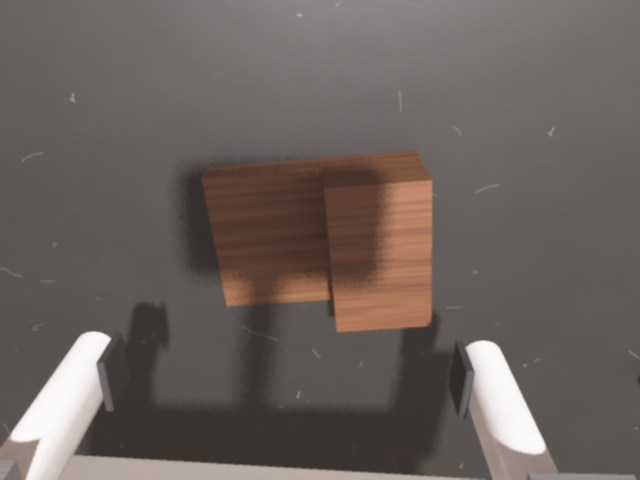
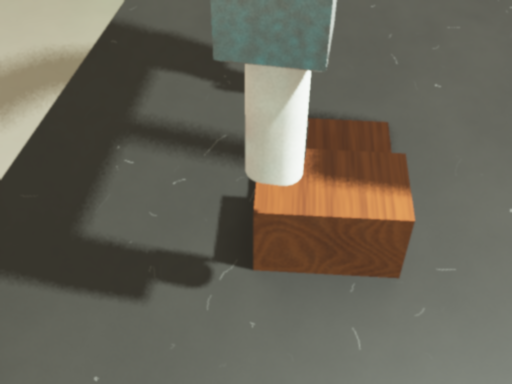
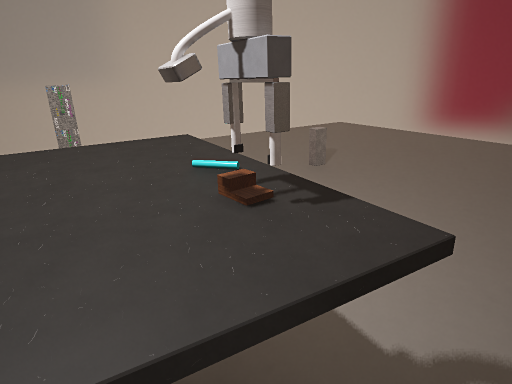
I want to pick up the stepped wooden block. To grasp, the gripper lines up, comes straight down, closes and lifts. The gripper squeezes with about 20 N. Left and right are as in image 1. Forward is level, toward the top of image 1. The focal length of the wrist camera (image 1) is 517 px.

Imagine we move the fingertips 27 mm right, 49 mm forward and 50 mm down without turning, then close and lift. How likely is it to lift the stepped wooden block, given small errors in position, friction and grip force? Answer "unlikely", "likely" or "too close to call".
likely

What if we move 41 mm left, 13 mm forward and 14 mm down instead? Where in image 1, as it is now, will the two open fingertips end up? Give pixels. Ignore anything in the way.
(14, 297) and (326, 304)

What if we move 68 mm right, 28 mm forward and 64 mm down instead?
(333, 203) and (591, 209)

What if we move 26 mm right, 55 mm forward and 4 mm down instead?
(190, 191) and (560, 200)

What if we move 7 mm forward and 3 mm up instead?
(118, 343) and (456, 351)

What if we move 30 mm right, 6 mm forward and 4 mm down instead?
(217, 335) and (541, 342)

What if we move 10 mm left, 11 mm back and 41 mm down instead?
(140, 312) and (401, 318)
